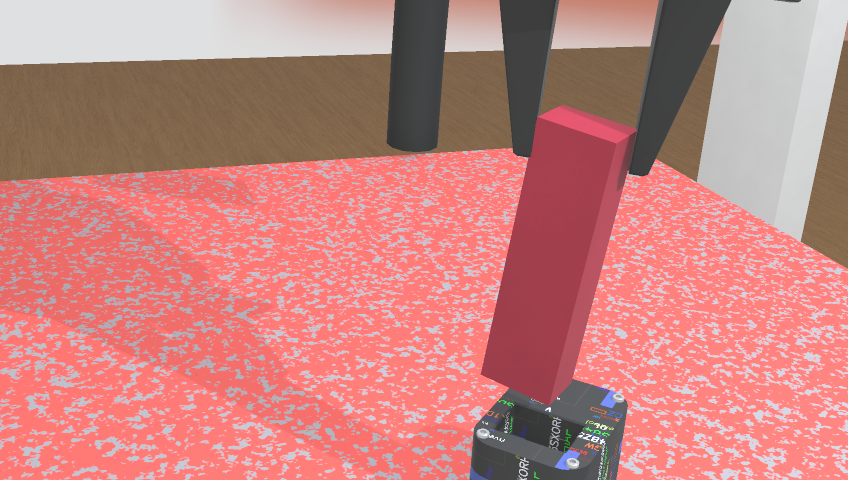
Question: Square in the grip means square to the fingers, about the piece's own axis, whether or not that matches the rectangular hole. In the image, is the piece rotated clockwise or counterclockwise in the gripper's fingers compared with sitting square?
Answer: clockwise
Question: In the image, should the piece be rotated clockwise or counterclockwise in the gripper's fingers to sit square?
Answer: counterclockwise
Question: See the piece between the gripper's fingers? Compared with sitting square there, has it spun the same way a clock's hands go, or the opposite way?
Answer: It has spun the same way as a clock's hands, by 20.0°.
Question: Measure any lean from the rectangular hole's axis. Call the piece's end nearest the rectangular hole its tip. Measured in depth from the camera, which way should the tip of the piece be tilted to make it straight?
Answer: Toward the camera
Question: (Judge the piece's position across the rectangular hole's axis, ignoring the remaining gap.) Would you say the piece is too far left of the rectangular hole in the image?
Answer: Yes
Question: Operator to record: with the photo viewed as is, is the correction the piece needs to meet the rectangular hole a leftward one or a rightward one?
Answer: Rightward
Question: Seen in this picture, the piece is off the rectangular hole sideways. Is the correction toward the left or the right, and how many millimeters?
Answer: Toward the right, 7 mm
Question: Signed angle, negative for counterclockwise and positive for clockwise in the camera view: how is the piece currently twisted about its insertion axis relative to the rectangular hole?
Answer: 2.8°
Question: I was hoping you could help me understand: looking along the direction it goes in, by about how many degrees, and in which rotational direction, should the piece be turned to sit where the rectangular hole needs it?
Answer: 2.8° counterclockwise
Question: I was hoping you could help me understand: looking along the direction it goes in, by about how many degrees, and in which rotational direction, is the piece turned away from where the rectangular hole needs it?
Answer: 2.8° clockwise
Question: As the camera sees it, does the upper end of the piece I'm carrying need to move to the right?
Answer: No
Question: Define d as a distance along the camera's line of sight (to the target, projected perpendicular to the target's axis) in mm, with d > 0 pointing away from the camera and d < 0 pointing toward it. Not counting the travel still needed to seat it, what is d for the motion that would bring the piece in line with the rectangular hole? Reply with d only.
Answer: -3
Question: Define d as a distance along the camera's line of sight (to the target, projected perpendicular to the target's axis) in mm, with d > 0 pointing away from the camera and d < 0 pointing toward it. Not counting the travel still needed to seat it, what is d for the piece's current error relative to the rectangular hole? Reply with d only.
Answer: 3
